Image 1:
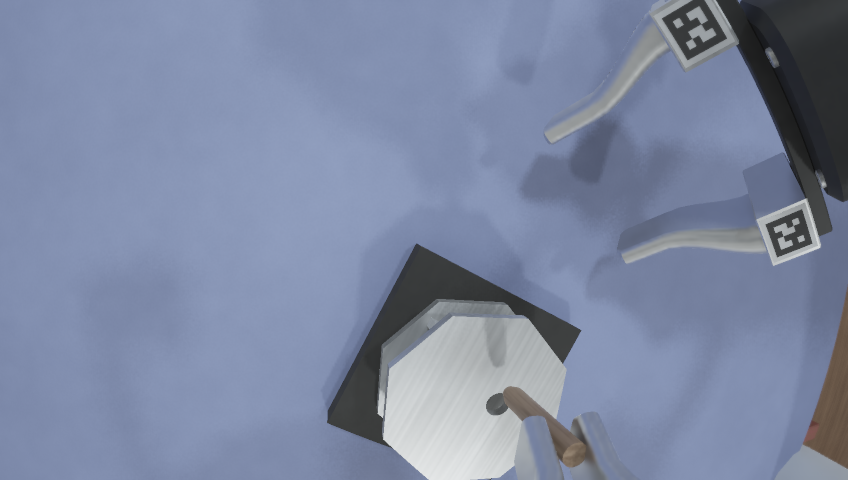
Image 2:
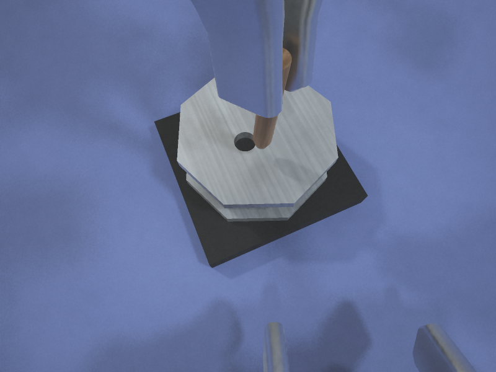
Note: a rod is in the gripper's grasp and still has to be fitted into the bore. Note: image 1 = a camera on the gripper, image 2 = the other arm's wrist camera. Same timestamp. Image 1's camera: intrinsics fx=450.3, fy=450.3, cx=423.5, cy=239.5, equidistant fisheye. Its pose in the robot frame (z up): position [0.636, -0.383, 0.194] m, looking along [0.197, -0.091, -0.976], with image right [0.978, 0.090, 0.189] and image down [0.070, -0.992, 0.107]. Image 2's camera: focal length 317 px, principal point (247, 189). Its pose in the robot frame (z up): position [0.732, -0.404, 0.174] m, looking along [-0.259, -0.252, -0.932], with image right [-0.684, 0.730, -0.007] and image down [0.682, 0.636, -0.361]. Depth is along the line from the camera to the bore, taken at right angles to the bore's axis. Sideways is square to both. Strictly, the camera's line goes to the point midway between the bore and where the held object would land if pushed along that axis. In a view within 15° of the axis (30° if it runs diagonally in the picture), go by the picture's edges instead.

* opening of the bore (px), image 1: (498, 404)
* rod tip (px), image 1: (509, 392)
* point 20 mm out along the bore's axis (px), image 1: (521, 434)
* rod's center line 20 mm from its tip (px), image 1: (537, 419)
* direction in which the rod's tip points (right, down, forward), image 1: [-0.19, -0.04, 0.98]
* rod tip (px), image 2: (261, 143)
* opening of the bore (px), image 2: (245, 141)
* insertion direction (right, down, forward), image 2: [0.01, 0.36, 0.93]
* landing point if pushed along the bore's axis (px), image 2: (260, 153)
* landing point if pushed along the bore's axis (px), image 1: (500, 382)
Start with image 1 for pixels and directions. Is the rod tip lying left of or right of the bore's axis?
right
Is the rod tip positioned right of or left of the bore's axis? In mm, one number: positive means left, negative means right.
-5.1
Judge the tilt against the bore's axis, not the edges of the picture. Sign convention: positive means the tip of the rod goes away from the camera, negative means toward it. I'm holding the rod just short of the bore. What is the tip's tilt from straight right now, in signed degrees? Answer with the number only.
3
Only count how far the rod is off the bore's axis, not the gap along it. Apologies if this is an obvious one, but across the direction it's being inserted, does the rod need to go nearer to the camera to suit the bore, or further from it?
further
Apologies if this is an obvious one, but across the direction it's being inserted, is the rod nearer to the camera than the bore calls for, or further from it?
nearer
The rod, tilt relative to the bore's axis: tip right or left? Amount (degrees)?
left, 2°
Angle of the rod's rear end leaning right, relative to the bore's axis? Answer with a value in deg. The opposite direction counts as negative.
+2
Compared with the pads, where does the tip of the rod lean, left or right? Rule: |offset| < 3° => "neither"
left
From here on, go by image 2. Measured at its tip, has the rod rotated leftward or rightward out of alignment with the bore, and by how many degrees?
Leftward, 3°
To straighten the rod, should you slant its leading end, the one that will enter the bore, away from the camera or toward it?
toward
